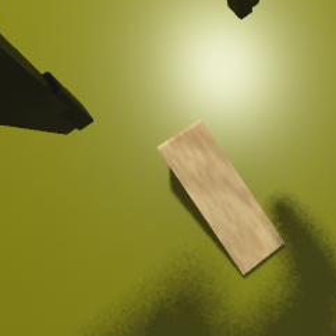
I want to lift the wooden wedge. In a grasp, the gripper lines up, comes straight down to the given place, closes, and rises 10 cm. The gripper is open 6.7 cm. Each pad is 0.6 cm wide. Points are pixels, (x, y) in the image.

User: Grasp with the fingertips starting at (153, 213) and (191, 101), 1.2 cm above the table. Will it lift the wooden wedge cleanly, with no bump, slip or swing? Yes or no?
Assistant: No
